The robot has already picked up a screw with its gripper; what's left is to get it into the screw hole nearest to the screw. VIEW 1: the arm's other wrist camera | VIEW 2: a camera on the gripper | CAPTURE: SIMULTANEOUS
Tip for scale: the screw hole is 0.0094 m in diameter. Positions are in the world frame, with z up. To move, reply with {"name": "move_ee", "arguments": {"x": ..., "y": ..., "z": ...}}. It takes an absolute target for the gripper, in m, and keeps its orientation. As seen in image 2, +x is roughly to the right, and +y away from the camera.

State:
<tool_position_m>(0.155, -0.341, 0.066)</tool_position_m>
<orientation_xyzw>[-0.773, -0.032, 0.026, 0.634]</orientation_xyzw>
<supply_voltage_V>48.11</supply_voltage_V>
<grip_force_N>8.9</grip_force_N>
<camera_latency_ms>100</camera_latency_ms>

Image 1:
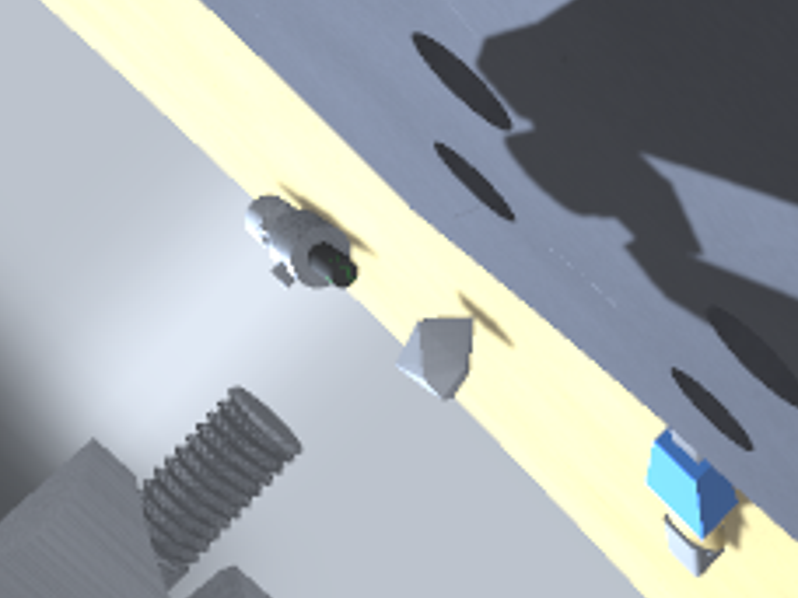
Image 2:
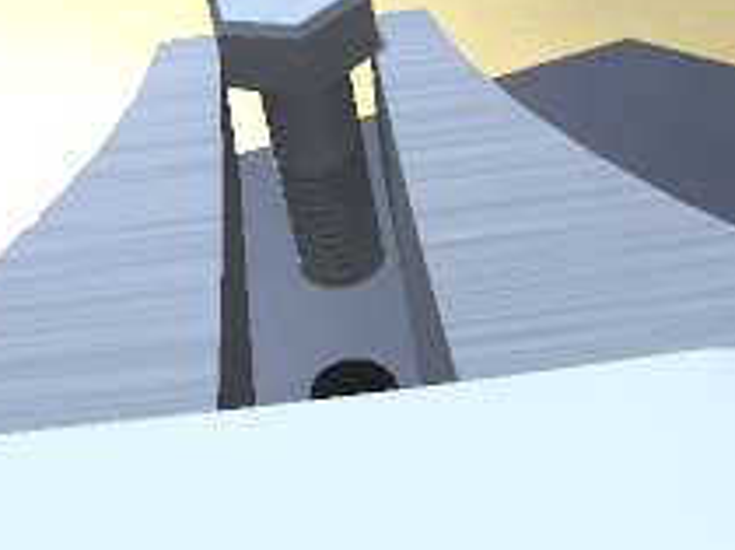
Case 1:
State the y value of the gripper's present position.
-0.341 m
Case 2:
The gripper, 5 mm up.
{"name": "move_ee", "arguments": {"x": 0.155, "y": -0.341, "z": 0.071}}
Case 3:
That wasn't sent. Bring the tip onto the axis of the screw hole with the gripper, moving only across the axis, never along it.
{"name": "move_ee", "arguments": {"x": 0.154, "y": -0.337, "z": 0.066}}
